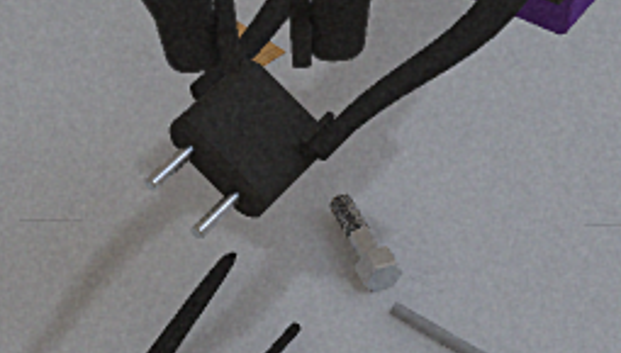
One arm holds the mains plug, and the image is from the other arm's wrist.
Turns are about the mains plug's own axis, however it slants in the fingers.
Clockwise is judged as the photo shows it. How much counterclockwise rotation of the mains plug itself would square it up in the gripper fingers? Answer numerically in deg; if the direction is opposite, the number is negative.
29
